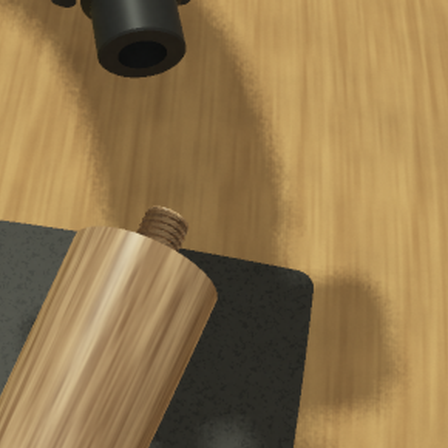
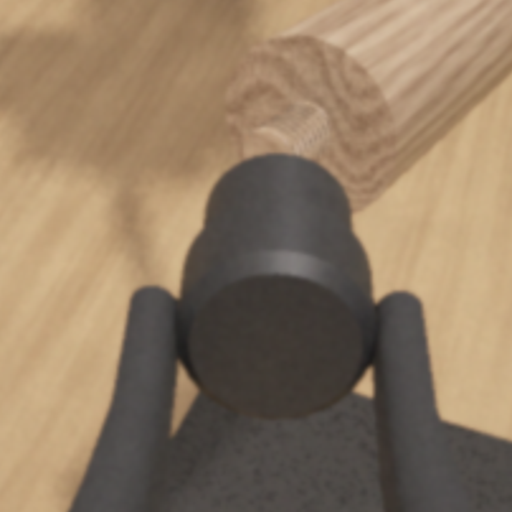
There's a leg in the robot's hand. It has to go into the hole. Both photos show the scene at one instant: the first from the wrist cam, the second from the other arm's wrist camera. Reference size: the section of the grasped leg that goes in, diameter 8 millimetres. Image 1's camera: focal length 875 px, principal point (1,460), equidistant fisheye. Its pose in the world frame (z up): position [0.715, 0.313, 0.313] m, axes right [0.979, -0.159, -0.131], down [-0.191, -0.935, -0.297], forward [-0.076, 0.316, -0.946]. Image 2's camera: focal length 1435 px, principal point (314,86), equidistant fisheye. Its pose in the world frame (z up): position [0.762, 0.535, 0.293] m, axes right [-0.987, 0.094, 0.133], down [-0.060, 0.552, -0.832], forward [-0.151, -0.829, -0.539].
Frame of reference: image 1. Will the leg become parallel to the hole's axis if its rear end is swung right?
yes

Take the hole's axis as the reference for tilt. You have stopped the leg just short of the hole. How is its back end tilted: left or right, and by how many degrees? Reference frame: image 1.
Left, 29°

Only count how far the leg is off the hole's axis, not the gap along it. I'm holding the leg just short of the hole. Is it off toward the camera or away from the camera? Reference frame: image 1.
It's off away from the camera.
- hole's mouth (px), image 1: (142,54)
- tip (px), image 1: (168,218)
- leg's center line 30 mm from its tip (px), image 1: (96,373)
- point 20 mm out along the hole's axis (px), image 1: (159,153)
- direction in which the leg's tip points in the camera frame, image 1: [0.43, -0.90, 0.12]
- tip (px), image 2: (267,157)
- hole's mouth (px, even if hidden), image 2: (278,217)
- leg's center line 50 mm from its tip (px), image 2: (435,37)
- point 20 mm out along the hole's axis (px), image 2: (280,134)
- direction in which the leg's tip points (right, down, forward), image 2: [-0.49, 0.33, -0.81]
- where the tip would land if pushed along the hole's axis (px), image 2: (263,278)
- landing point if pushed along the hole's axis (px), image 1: (145,77)
